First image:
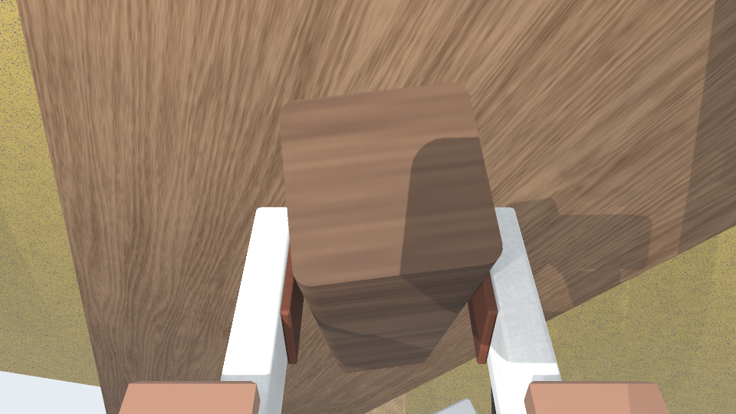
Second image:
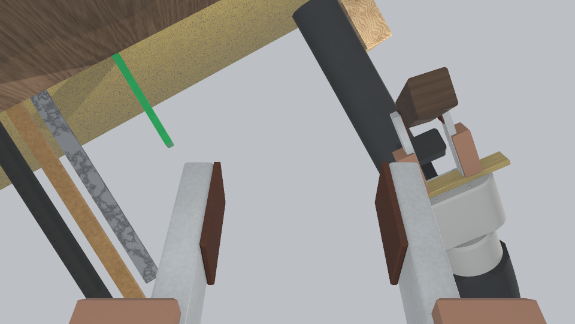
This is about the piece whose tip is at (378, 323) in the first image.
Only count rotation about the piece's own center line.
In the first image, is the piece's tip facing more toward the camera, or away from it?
away

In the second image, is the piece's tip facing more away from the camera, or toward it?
toward

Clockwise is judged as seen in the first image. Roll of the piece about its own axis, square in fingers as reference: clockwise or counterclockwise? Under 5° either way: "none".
counterclockwise
